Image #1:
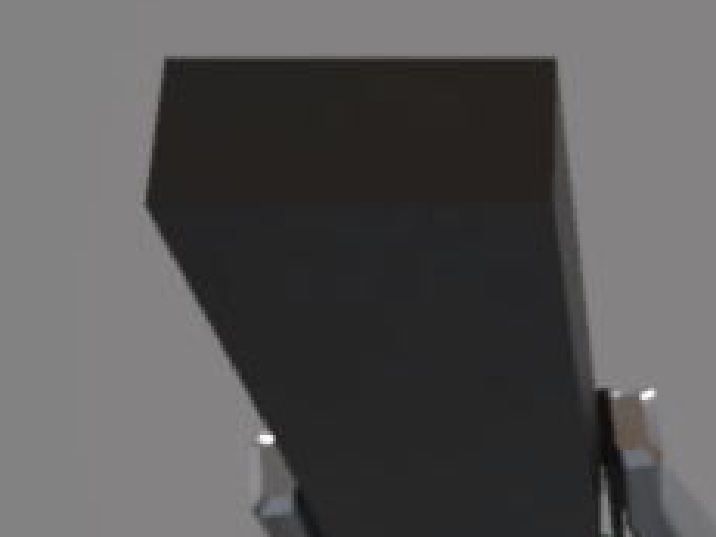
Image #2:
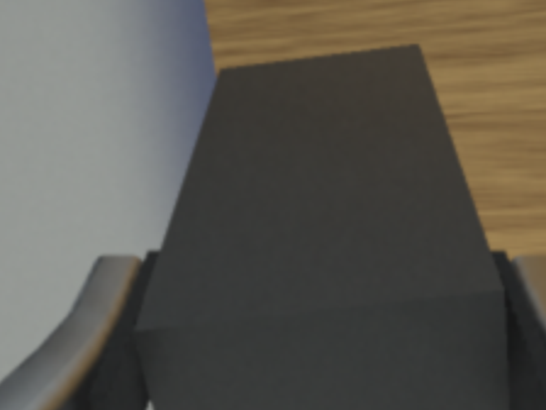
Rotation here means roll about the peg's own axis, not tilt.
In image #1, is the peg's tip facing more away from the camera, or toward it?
Toward
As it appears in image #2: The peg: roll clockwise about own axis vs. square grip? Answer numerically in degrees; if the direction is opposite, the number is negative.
-7.2
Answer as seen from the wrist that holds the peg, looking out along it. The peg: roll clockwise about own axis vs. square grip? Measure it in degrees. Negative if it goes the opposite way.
-7.2
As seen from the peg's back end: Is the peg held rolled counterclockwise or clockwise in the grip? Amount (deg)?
Counterclockwise, 7.2°
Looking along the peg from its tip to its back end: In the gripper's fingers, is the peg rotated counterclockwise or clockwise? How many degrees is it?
Clockwise, 7.2°
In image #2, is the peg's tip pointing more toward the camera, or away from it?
Away
